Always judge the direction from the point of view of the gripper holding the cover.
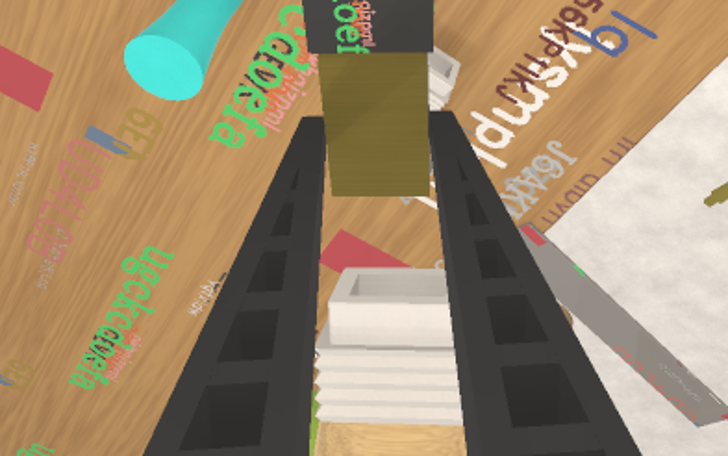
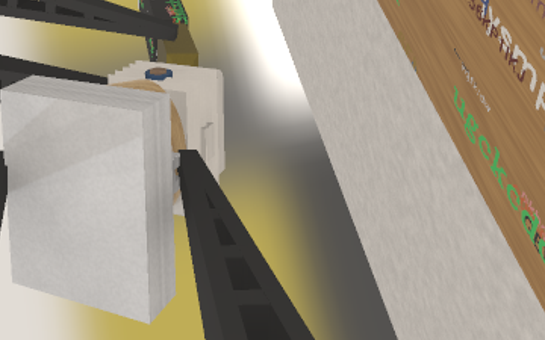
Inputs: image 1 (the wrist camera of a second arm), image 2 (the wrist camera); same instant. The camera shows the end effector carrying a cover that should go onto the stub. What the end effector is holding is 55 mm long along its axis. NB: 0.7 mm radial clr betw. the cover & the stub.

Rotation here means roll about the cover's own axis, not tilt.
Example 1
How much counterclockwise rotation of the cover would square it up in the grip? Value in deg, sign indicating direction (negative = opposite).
-4
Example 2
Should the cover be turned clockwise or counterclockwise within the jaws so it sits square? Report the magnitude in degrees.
4 degrees clockwise
